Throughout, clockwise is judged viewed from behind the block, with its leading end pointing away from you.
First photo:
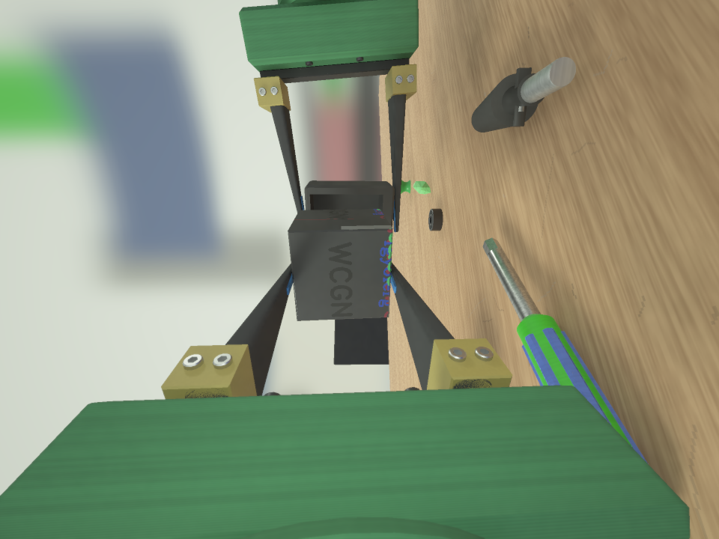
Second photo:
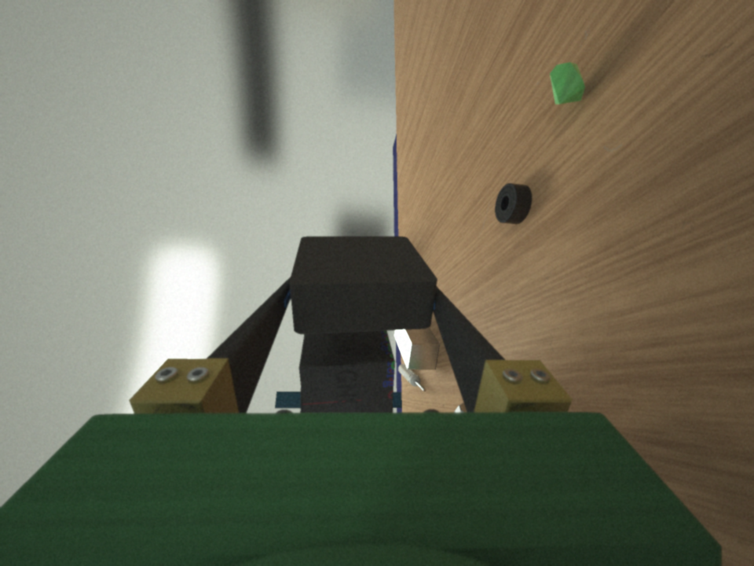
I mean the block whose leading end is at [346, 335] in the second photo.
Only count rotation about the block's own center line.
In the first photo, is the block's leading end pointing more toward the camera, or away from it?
Away

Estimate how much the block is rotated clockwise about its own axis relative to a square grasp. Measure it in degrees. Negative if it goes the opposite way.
-1
